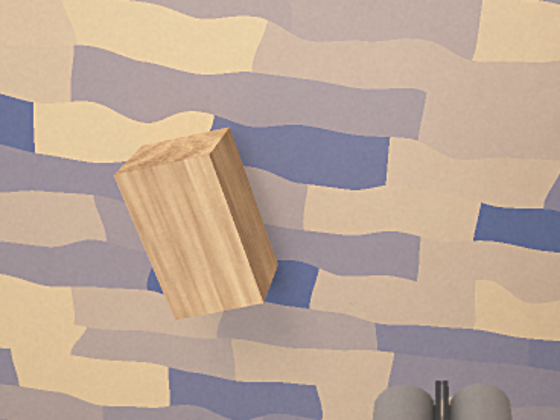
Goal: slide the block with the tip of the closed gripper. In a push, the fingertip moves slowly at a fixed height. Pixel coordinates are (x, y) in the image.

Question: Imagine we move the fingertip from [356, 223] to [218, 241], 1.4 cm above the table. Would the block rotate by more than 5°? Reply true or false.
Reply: true

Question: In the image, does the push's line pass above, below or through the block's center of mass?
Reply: Below it

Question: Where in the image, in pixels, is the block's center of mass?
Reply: [202, 223]

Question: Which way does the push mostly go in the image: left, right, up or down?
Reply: left
